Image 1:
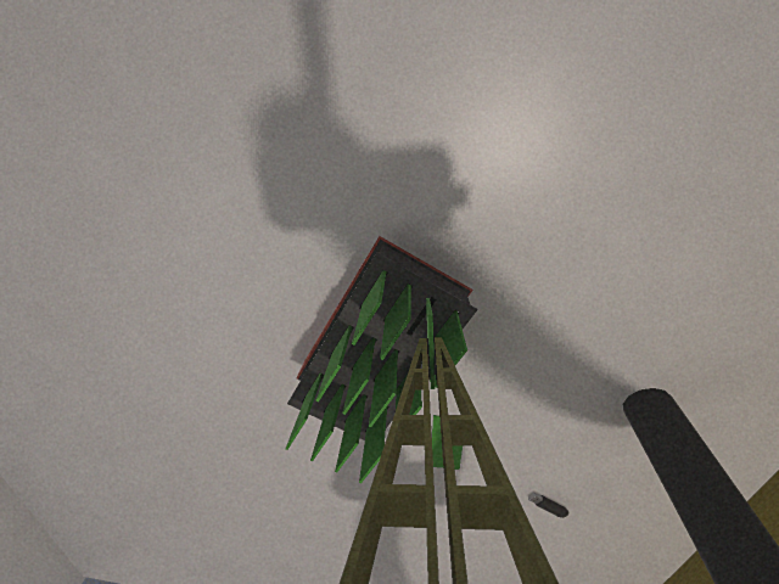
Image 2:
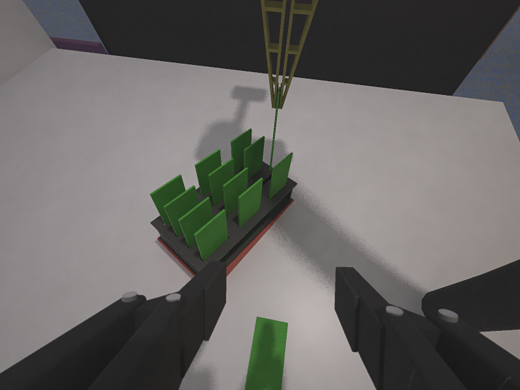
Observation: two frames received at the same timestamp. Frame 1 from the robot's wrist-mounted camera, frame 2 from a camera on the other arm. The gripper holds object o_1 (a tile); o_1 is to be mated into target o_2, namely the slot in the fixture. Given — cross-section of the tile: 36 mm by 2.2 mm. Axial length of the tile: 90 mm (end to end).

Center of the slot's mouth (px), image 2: x=264, y=181
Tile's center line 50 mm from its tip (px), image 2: x=275, y=126
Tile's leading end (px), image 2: x=270, y=164

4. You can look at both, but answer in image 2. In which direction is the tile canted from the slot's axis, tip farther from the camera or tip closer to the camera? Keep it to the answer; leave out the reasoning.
Closer

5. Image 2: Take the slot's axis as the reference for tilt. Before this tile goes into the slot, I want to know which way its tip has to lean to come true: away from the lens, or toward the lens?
Away from the lens
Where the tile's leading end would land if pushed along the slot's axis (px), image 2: x=269, y=177

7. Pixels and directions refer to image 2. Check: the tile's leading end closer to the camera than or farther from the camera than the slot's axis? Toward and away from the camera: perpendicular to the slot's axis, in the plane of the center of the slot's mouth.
Farther

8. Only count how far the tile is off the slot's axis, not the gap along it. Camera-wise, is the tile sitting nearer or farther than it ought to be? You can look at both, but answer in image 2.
farther

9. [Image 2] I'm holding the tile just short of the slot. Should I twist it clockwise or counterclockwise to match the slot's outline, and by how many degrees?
Clockwise, 34 degrees.

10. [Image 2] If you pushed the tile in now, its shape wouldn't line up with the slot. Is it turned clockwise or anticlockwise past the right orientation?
It's turned anticlockwise past it.
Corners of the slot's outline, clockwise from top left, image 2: x=254, y=188, x=272, y=173, x=274, y=174, x=256, y=190
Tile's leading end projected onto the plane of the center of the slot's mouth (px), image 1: x=427, y=307
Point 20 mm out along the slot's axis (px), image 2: x=266, y=171

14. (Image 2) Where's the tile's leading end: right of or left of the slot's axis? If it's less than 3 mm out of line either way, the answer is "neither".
Right

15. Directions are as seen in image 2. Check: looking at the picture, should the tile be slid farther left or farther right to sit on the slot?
Farther left
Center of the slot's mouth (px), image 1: x=420, y=317
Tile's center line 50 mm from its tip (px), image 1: x=429, y=336
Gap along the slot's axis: 25.1 mm
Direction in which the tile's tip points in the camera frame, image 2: [-0.07, 0.84, 0.54]
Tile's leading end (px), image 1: x=428, y=323
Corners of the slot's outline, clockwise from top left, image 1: x=431, y=297, x=436, y=299, x=410, y=335, x=406, y=333
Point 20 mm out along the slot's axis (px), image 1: x=421, y=329

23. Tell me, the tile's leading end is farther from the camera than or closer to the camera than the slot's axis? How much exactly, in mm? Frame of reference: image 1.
Closer, 7.6 mm
